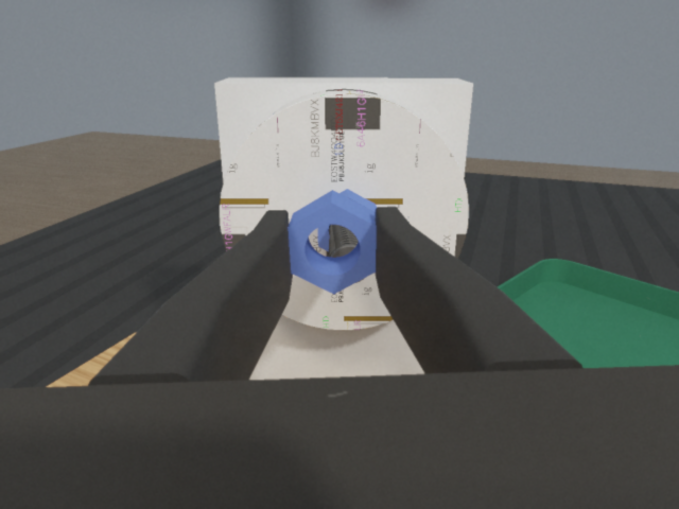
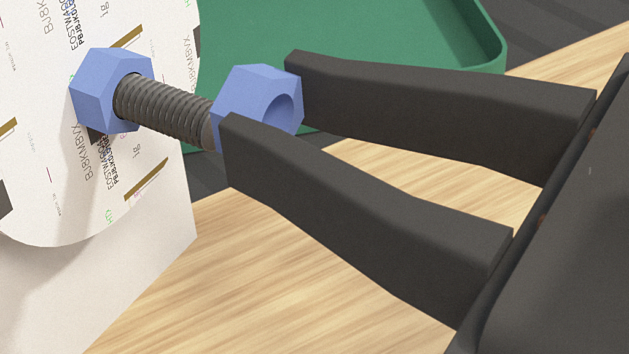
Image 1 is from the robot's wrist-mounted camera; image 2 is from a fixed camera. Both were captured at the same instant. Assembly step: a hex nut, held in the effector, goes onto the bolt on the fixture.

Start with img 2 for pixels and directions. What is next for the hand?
Move the hex nut 8.5 mm down in the image and 16.5 mm farther from the camera. Then slide it straight on.
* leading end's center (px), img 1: (333, 234)
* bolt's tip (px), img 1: (349, 265)
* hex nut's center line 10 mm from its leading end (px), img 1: (333, 245)
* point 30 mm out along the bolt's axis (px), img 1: (352, 305)
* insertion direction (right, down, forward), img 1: [-0.01, -0.39, 0.92]
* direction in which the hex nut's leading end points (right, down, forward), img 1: [0.02, -0.39, 0.92]
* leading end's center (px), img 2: (239, 106)
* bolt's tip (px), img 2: (218, 128)
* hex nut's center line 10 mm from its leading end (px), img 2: (267, 117)
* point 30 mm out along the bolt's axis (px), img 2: (298, 158)
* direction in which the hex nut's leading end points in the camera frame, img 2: [-0.83, -0.34, 0.44]
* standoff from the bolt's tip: 14.5 mm
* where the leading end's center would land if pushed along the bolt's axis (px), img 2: (199, 92)
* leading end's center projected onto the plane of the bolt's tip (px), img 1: (334, 219)

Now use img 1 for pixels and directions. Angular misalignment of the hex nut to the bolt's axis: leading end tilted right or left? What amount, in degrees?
right, 1 degree
